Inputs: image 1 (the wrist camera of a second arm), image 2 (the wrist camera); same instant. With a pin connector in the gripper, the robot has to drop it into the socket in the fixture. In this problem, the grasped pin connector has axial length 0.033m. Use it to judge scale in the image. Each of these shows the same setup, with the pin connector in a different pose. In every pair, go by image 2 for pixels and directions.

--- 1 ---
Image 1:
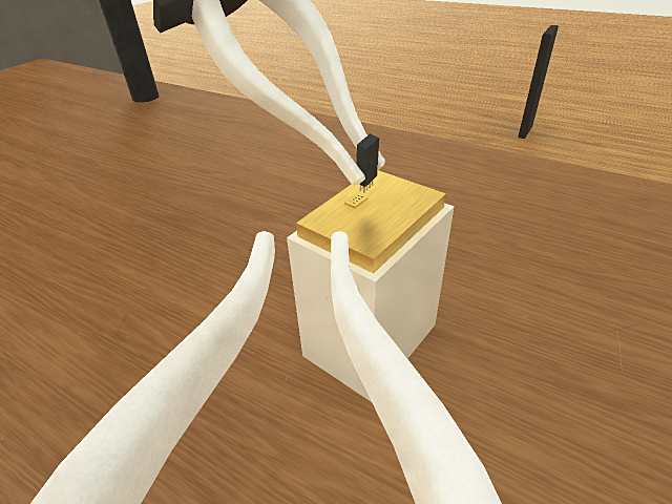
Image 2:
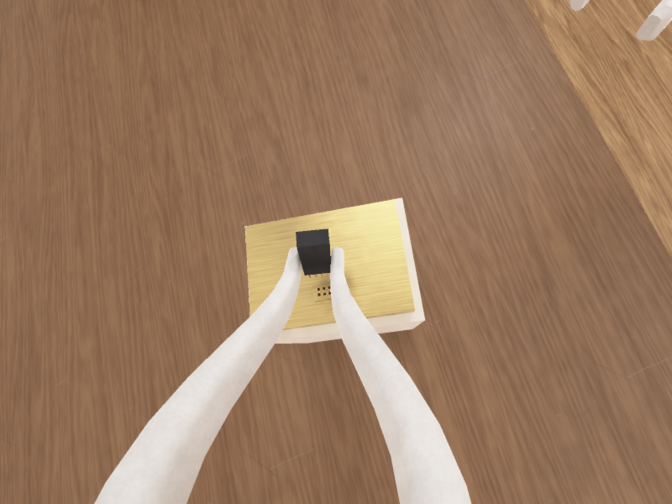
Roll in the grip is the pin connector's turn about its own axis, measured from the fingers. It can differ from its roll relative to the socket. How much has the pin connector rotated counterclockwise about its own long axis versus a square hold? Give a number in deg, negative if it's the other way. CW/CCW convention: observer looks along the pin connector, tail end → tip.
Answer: 6.5
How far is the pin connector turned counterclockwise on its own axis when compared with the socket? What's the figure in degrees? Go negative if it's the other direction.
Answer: 0.0
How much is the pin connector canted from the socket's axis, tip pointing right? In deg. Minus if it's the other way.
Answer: -8.7
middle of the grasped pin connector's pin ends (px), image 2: (318,273)
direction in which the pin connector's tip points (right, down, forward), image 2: [0.00, 0.39, 0.92]

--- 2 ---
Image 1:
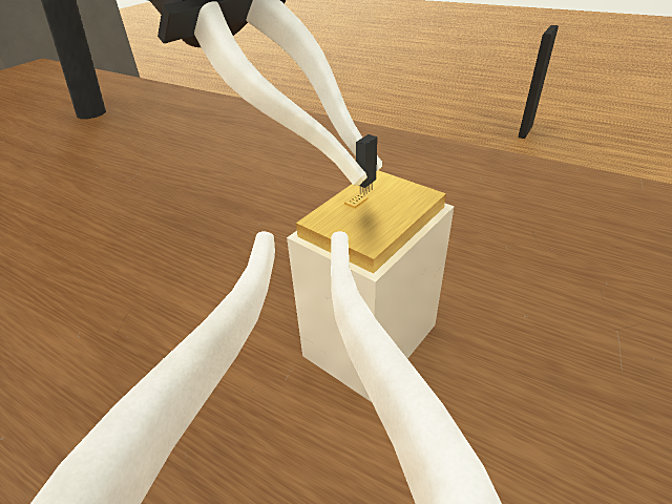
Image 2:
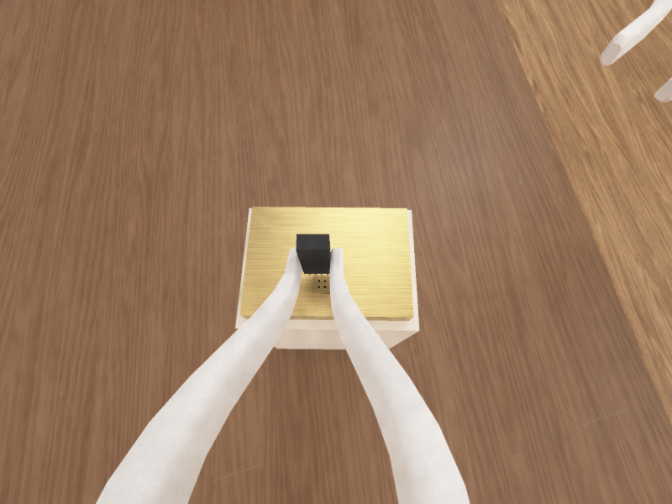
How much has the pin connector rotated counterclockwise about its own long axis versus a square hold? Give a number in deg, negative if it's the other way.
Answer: 0.0
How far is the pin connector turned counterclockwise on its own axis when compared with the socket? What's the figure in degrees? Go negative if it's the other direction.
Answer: 0.7
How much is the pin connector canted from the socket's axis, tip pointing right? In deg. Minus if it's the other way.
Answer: 0.0
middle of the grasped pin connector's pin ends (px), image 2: (318,271)
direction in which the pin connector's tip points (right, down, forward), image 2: [0.00, 0.33, 0.94]
